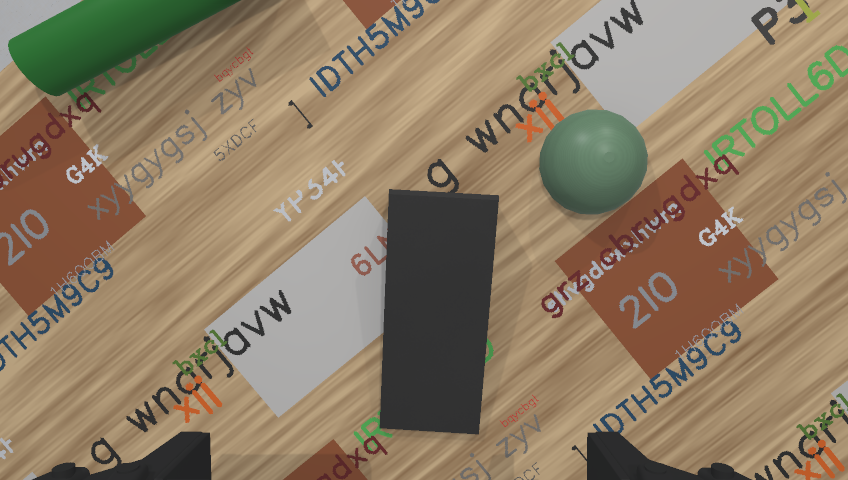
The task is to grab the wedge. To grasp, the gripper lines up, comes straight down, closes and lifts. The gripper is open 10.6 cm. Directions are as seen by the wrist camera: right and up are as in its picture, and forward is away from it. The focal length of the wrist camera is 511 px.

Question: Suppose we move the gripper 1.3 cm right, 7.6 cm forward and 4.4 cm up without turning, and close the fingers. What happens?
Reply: It's held firmly, and lifts cleanly.

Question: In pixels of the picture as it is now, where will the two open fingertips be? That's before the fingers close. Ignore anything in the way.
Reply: (315, 285) and (560, 284)

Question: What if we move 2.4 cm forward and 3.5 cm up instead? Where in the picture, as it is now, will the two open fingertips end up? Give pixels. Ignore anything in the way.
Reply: (241, 326) and (563, 325)

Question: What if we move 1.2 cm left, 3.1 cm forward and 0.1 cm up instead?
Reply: (214, 423) and (521, 423)

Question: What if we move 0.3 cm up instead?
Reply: (211, 455) and (586, 455)

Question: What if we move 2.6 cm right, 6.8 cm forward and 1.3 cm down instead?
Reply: (342, 425) and (597, 425)
